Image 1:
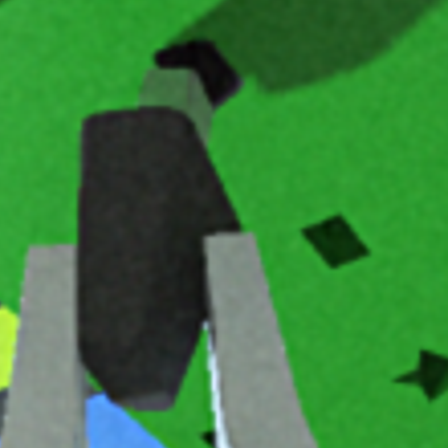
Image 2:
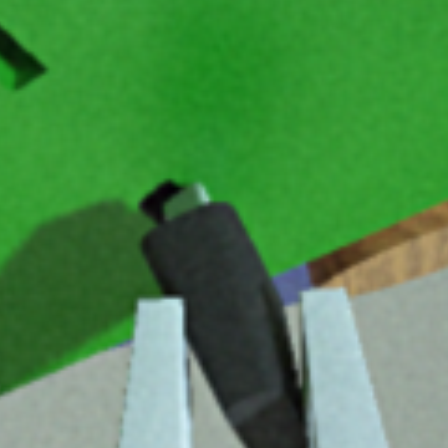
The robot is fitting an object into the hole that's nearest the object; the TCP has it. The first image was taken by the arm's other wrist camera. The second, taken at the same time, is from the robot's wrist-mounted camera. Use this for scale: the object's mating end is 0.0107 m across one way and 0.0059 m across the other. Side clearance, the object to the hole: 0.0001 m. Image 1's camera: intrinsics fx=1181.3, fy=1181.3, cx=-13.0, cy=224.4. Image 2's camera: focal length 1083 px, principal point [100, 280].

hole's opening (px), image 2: [174, 211]
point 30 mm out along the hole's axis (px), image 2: [185, 397]
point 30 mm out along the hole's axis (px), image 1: [215, 265]
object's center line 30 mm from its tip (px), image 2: [251, 377]
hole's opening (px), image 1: [201, 74]
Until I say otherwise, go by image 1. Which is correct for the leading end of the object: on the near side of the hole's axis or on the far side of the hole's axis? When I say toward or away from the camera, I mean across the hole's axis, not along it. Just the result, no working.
far side
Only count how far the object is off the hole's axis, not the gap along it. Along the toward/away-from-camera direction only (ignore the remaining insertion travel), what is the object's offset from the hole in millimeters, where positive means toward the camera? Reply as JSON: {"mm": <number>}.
{"mm": -1.1}
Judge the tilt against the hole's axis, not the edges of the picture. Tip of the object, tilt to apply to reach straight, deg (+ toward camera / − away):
-8°
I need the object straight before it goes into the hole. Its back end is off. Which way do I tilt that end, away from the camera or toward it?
Toward the camera.
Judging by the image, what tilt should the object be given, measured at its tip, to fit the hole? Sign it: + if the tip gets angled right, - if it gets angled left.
-11°
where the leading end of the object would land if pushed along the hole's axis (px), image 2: [191, 203]
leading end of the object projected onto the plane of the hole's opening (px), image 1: [180, 83]
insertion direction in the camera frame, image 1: [0.08, -0.73, 0.68]
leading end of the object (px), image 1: [181, 94]
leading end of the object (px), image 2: [192, 215]
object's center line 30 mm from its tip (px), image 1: [137, 310]
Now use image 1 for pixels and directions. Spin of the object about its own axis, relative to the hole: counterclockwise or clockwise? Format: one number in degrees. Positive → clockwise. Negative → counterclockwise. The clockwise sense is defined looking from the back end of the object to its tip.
14
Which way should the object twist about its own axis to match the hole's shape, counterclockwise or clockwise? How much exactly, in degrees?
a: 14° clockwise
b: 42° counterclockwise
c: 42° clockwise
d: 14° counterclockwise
d
